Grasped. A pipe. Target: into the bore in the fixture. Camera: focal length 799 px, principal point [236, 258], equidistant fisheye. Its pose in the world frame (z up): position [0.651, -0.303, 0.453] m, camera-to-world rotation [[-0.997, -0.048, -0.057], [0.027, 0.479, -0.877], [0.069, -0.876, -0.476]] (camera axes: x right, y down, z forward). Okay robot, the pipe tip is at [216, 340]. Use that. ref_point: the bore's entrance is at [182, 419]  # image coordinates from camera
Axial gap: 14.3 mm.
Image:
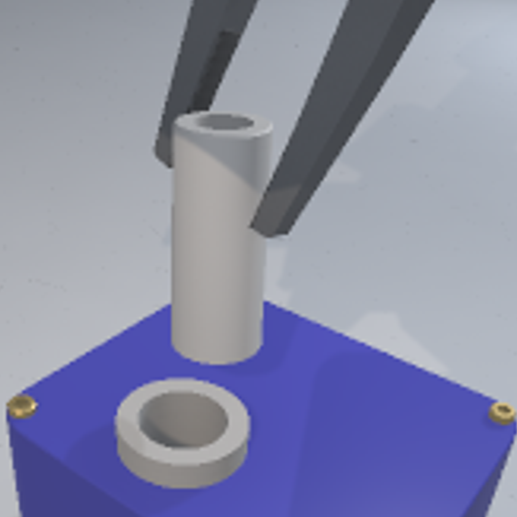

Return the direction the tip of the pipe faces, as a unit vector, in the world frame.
[-0.03, 0.07, -1.00]
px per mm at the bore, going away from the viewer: 3.1
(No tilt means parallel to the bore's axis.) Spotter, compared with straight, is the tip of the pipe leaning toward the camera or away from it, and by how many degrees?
Toward the camera, 3.9°
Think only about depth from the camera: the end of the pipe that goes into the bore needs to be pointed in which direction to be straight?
Away from the camera
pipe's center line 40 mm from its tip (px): [222, 152]
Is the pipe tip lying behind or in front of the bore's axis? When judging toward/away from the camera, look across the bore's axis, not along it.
behind
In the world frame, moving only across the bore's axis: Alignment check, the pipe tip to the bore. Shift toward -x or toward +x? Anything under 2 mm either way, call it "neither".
+x
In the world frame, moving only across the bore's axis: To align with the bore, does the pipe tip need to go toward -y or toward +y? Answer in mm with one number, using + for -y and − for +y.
-8
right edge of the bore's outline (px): [228, 421]
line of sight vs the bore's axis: 49.8°
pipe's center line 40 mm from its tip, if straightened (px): [229, 157]
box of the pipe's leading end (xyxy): [171, 318, 260, 364]
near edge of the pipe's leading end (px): [215, 364]
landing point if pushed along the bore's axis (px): [212, 395]
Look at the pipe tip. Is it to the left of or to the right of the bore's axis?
right
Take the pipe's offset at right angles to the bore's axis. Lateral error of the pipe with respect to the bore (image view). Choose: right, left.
Right
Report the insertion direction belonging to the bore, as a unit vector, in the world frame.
[0.00, 0.00, -1.00]
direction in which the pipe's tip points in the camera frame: [-0.04, 0.91, 0.42]
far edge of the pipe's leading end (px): [217, 318]
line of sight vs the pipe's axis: 59.5°
